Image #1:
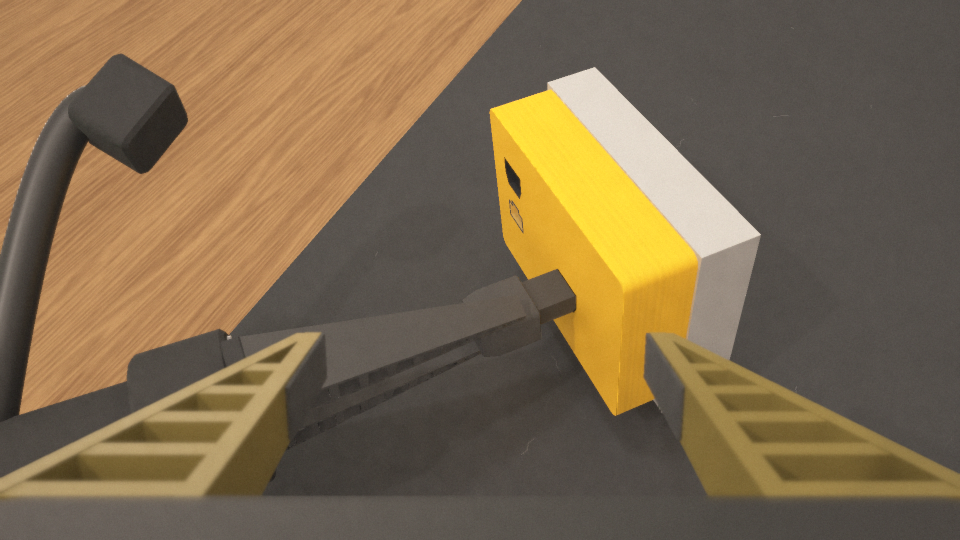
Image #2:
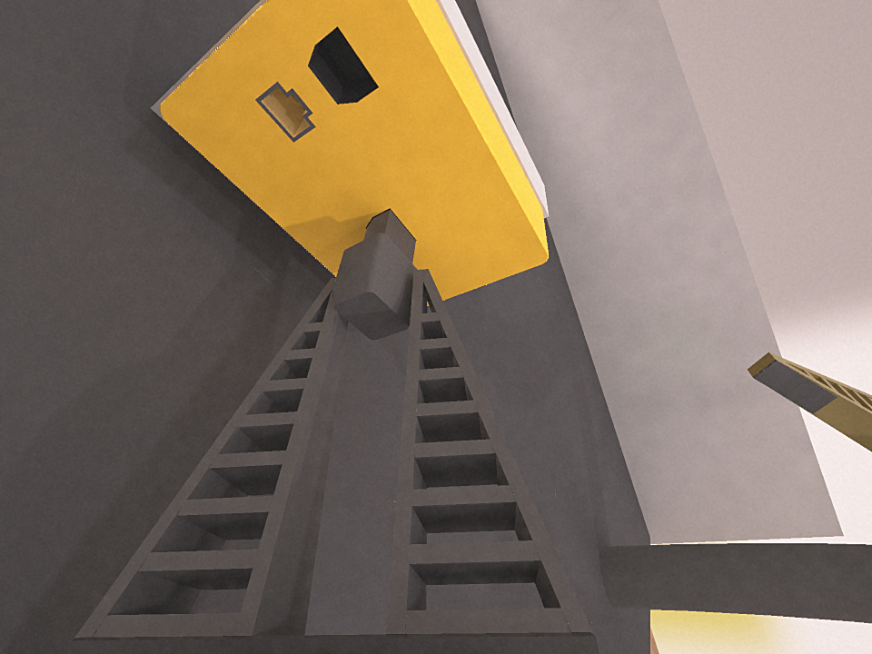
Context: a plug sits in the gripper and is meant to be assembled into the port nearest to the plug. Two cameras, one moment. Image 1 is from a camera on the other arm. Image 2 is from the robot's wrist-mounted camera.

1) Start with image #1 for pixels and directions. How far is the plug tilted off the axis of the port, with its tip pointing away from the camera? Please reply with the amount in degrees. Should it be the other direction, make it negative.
0.1
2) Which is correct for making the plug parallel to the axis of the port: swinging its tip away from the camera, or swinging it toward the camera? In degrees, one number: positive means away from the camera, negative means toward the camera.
-0.1
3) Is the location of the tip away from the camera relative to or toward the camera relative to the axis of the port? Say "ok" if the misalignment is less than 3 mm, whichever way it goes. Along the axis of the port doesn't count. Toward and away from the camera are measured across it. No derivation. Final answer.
ok
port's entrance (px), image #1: (567, 292)
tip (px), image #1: (566, 292)
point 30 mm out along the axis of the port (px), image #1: (497, 319)
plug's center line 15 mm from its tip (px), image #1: (532, 305)
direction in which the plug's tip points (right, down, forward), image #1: [0.92, -0.34, 0.20]
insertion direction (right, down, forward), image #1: [0.92, -0.34, 0.20]
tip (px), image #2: (389, 231)
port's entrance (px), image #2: (389, 231)
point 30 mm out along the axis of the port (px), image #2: (376, 292)
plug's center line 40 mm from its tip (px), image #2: (371, 317)
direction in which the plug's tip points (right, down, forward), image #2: [0.07, -0.79, 0.61]
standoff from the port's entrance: 0.2 mm
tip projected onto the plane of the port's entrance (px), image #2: (389, 231)
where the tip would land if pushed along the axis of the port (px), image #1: (567, 292)
